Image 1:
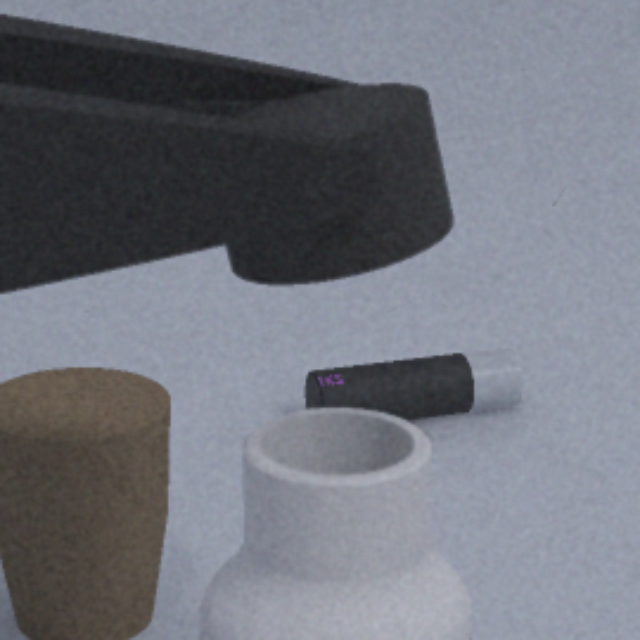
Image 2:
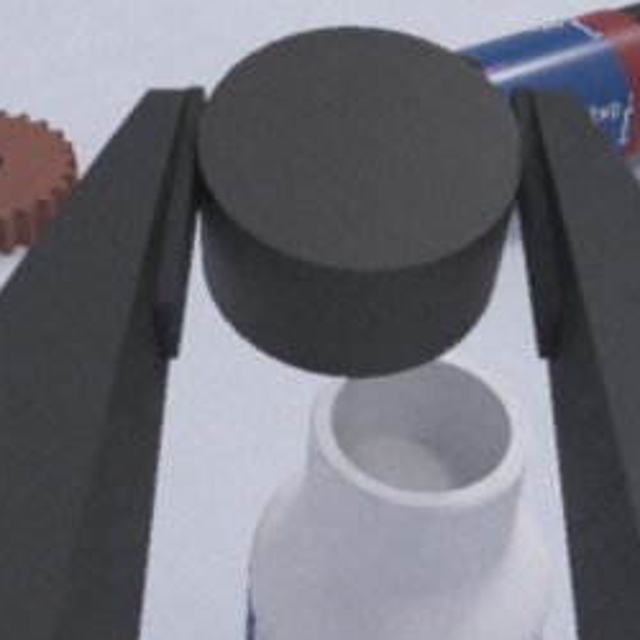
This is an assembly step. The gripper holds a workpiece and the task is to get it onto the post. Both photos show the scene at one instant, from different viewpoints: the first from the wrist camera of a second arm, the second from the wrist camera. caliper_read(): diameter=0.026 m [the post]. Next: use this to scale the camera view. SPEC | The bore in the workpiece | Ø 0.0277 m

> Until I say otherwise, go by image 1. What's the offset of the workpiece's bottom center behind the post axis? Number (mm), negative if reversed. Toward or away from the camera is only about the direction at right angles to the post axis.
10.1

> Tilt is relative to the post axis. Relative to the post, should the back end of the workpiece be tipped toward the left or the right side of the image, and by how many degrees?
Toward the right side, 13 degrees

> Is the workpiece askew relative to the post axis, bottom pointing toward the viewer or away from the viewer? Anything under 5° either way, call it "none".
none

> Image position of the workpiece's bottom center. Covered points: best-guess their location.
[343, 244]

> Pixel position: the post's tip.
[337, 442]

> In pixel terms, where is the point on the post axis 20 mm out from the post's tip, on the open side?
[338, 306]

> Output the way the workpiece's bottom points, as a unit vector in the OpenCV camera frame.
[0.19, 0.91, 0.37]

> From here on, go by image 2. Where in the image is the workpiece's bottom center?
[349, 252]

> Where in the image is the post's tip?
[421, 421]

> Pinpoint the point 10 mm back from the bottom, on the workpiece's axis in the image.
[355, 192]

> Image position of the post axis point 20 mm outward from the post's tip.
[439, 293]

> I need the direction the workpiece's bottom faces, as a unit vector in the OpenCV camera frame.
[-0.07, 0.67, 0.74]

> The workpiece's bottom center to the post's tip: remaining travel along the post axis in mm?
25.4 mm

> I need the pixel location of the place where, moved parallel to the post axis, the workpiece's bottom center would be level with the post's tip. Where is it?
[334, 420]

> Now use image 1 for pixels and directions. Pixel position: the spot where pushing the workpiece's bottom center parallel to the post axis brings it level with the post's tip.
[341, 414]
